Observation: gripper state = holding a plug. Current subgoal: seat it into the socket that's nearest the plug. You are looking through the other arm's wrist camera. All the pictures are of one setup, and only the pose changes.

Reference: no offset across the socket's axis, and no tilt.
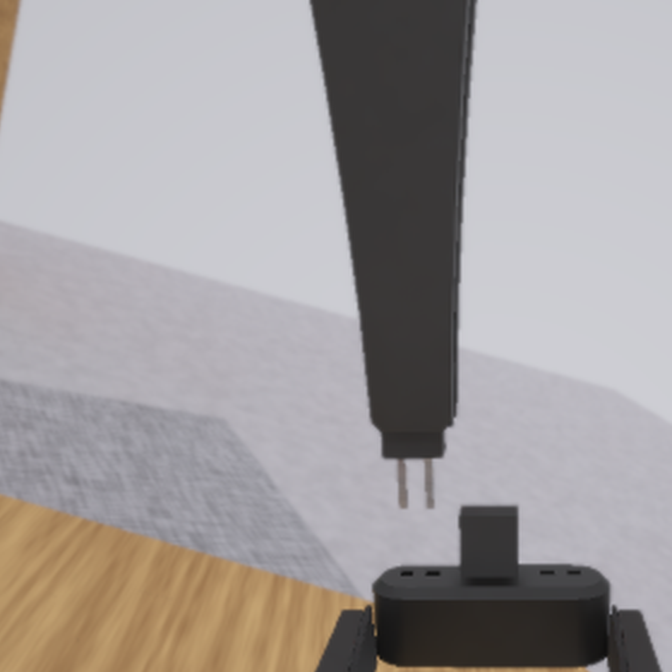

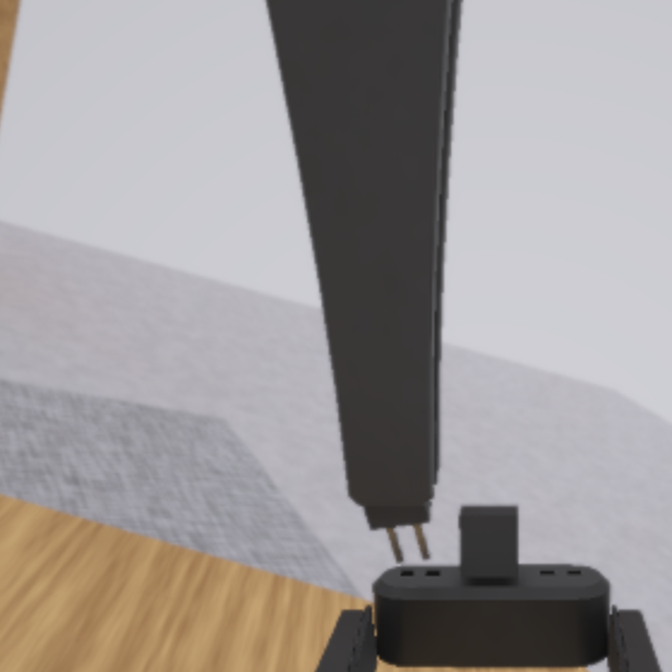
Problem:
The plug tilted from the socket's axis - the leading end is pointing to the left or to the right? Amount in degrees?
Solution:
right, 10°

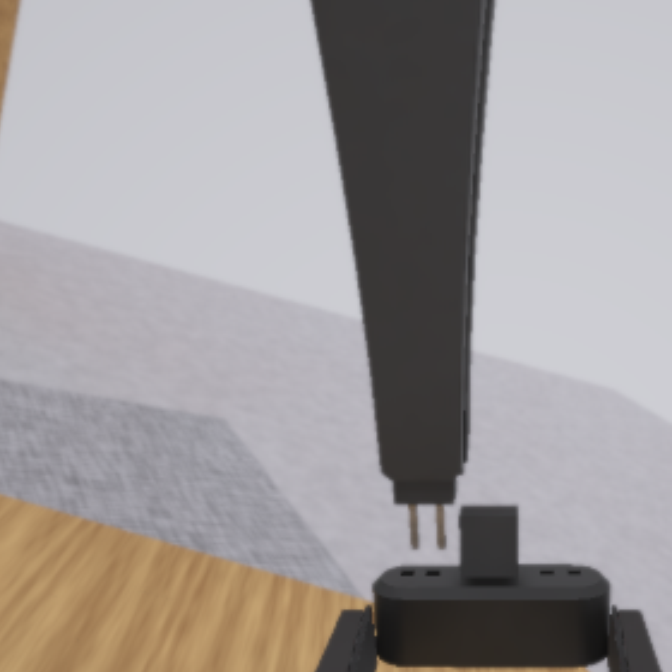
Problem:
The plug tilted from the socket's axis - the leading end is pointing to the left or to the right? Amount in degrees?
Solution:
right, 1°

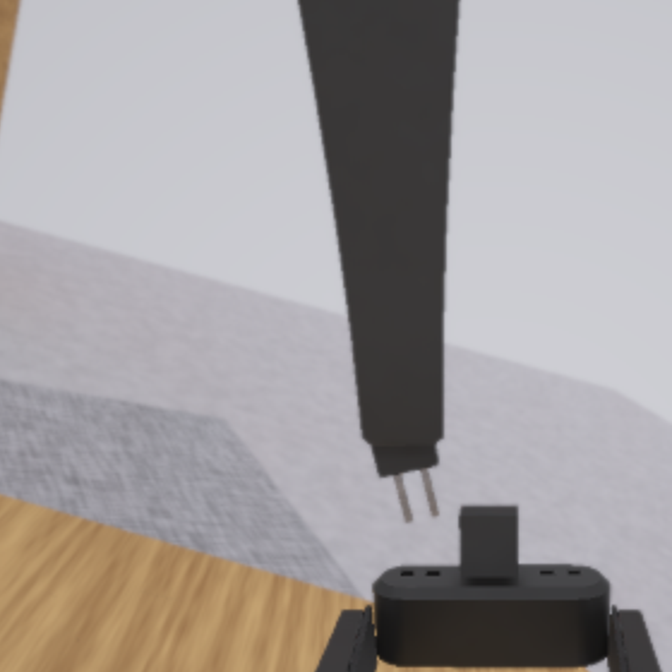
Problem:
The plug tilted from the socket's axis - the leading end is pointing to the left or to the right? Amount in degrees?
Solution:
right, 11°

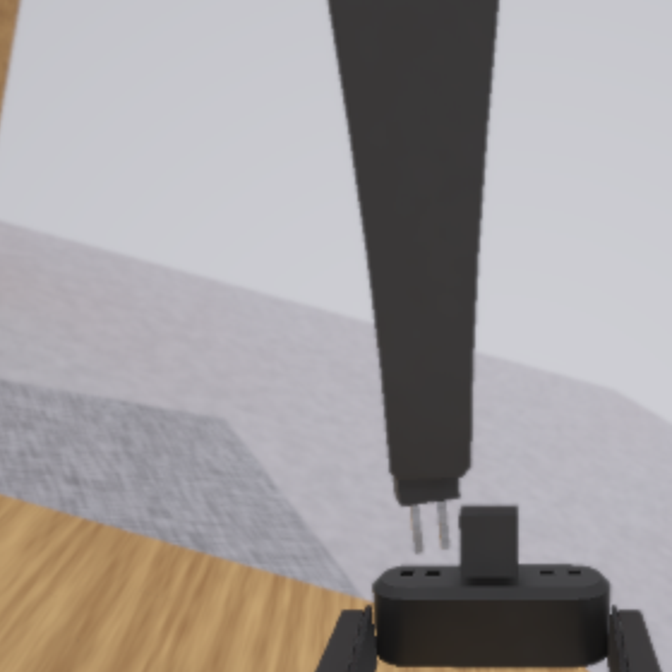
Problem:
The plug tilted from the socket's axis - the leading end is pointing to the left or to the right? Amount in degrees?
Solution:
right, 3°

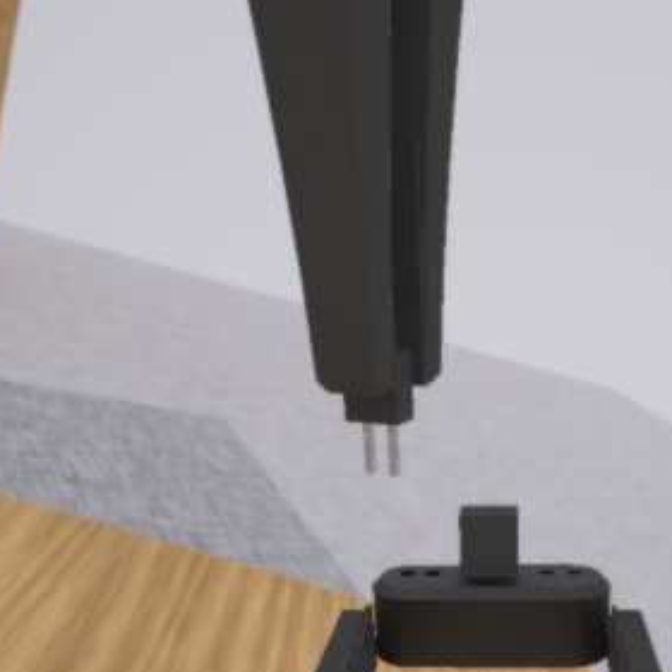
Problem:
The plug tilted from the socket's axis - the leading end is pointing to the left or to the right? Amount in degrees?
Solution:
0°

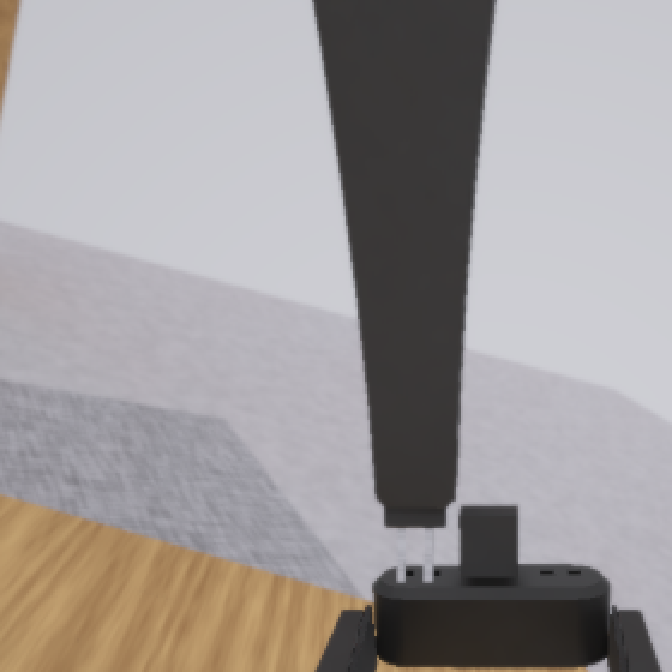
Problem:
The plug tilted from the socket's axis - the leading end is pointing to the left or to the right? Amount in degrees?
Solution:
left, 3°

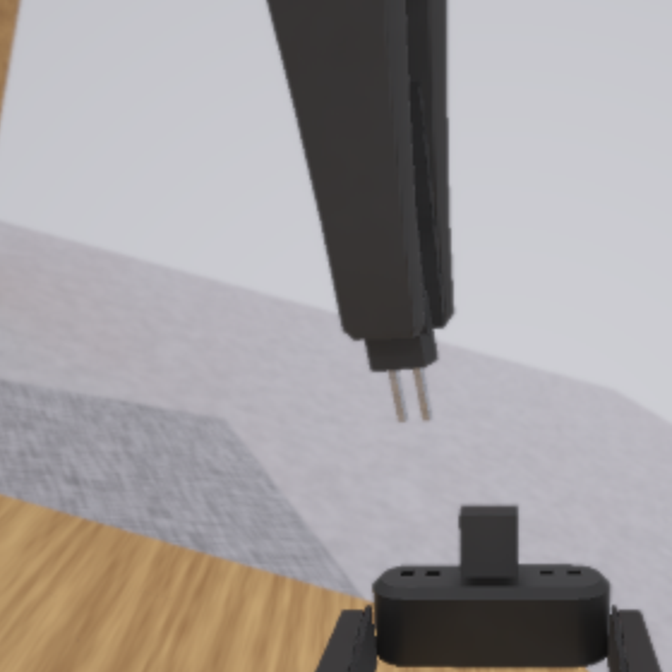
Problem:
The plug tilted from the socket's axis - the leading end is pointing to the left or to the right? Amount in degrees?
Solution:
right, 8°
